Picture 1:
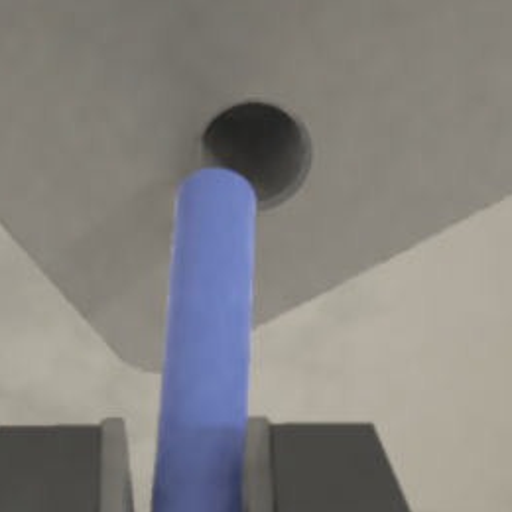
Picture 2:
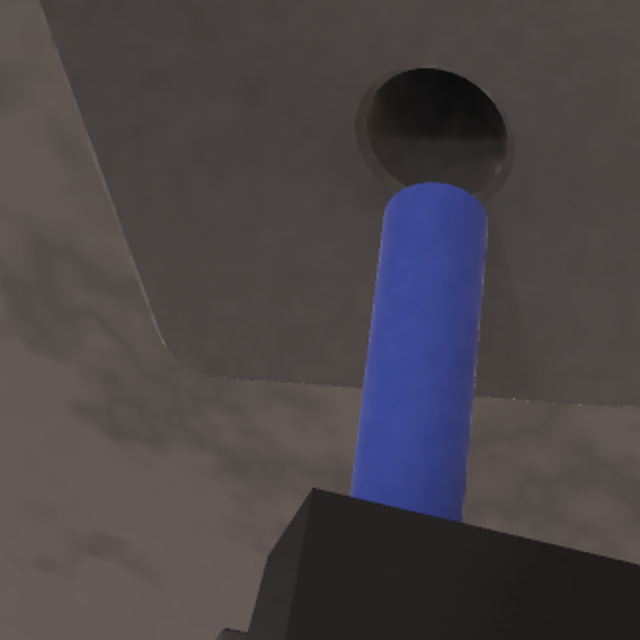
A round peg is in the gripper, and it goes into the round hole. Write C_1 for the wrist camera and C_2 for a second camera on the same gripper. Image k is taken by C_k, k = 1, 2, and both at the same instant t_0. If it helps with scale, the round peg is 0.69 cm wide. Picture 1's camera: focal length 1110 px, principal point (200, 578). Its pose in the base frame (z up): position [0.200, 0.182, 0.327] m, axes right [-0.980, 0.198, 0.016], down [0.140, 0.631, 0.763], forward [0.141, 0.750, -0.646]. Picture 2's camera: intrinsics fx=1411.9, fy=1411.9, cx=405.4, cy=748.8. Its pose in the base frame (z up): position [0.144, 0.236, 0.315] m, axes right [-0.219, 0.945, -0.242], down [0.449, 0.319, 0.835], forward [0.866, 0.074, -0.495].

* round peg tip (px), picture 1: (215, 200)
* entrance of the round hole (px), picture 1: (251, 157)
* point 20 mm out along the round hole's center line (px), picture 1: (263, 295)
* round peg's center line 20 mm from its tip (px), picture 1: (204, 382)
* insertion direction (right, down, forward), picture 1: [-0.02, -0.76, 0.65]
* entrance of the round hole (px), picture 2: (434, 141)
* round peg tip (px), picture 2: (435, 222)
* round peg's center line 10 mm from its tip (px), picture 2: (423, 345)
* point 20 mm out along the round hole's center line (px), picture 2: (353, 358)
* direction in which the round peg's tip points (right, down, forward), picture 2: [0.09, -0.92, 0.38]
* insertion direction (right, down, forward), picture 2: [0.24, -0.83, 0.49]
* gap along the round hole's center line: 3 mm
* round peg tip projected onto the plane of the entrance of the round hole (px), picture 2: (445, 195)
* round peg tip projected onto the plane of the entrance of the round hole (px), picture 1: (214, 183)

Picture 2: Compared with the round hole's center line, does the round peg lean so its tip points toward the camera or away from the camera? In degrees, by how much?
5° toward

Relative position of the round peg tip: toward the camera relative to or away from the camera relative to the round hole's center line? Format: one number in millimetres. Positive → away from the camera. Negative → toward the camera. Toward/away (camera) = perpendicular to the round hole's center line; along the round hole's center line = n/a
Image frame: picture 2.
4

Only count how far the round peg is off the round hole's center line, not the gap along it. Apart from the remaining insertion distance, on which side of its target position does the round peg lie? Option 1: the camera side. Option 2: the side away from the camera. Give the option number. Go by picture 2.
2

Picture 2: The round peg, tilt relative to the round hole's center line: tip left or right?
left

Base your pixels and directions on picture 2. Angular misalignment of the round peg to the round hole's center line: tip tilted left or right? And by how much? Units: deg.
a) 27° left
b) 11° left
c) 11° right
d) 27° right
b
